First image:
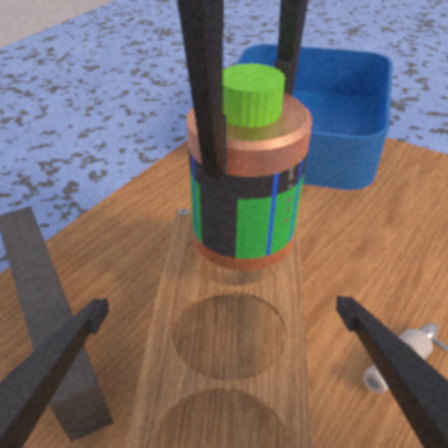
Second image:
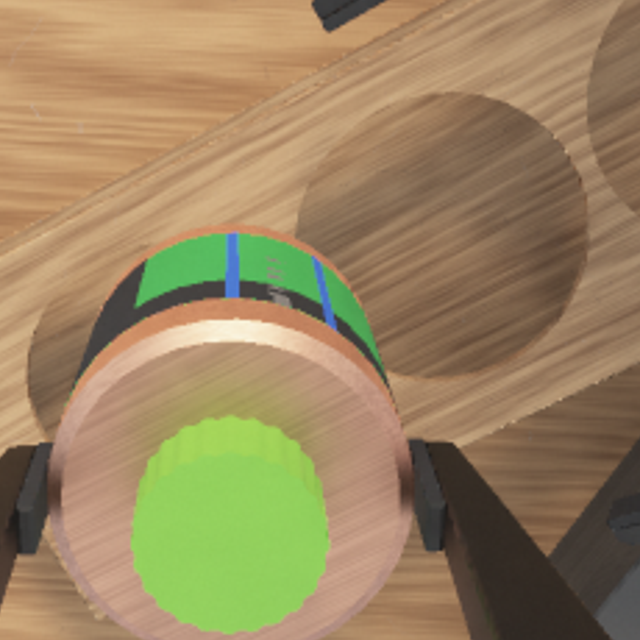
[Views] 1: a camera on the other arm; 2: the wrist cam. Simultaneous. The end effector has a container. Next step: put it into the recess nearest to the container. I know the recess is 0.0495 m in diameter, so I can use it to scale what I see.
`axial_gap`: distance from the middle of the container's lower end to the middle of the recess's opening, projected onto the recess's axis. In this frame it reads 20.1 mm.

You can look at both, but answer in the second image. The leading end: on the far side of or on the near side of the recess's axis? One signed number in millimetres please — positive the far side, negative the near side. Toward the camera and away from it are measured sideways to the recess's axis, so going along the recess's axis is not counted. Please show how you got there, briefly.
The second image: leading end at (231,361), recess at (167,382)
The first image: leading end at (242,239), recess at (235,250)
Let g be the gap along the axis, d the offset away from the second image's camera, and s the offset to the right in the second image
s ≈ 10.5 mm
In the second image it looks -4.8 mm out along the axis: 0.32 g + 0.95 d - 0.06 s = -4.8
In the first image it looks 5.1 mm out along the axis: 0.75 g + 0.38 d - 0.54 s = 5.1
Solving: g = 20.0 mm, d = -11.1 mm
Answer: -11.1
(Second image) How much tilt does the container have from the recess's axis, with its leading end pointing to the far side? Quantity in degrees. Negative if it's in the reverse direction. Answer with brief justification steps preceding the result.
Leading end at (231,361)
50 mm back along its center line: (230,476)
If it were straight, that would be at (230,481)
The difference has a component of 4.8 px to the near side
At about 7.31 px/mm, that's 4.8 / 7.31 = 0.7 mm
Its back end leans asin(0.7 / 50) = 1° that way, so its leading end points to the far side
Answer: 1
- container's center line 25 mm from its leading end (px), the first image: (245,192)
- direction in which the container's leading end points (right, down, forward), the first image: [0.01, 0.66, 0.75]
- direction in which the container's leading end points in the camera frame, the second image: [0.02, -0.37, 0.93]
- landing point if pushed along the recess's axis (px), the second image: (232,325)
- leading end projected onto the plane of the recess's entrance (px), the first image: (241,271)
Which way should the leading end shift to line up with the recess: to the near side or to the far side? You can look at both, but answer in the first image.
far side
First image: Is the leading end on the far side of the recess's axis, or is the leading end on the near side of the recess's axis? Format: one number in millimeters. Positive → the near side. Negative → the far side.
15.0
